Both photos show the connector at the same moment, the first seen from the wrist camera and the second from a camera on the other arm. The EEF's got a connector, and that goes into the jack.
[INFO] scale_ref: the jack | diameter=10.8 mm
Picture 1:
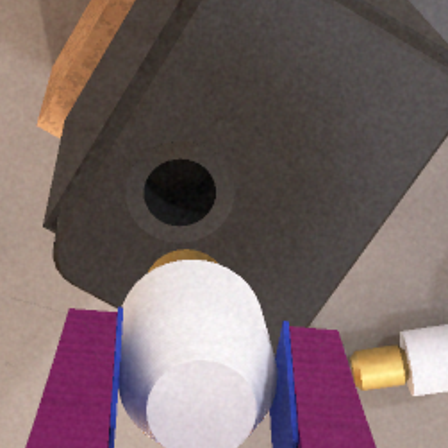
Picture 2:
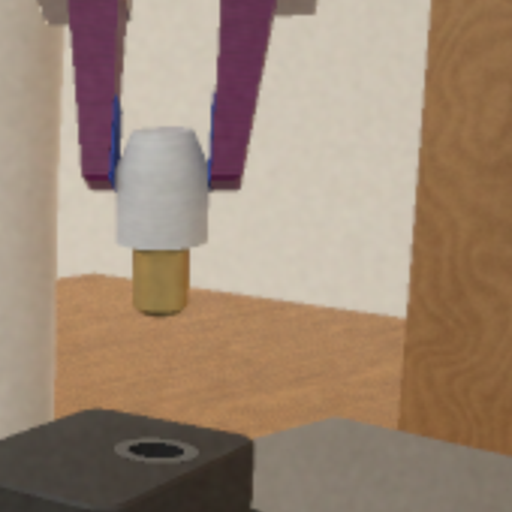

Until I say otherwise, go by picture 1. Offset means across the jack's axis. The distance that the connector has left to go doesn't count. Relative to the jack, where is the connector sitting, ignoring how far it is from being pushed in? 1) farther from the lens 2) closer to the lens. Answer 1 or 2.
1
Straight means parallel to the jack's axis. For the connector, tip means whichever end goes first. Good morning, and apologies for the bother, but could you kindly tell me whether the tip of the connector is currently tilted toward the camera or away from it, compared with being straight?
Away
